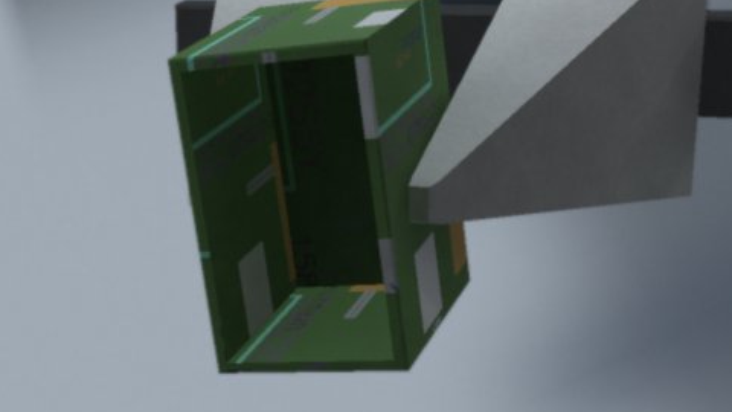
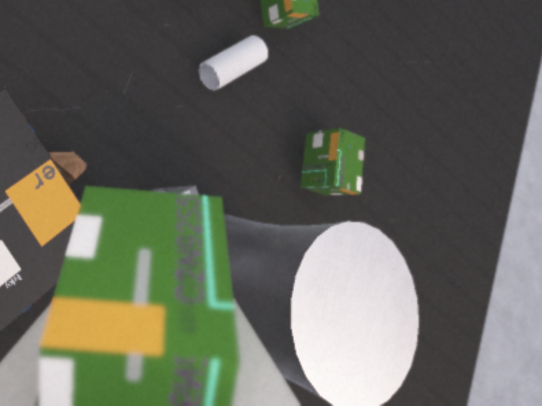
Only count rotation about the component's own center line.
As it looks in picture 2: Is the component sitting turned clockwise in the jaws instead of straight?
yes

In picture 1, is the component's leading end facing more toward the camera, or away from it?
toward
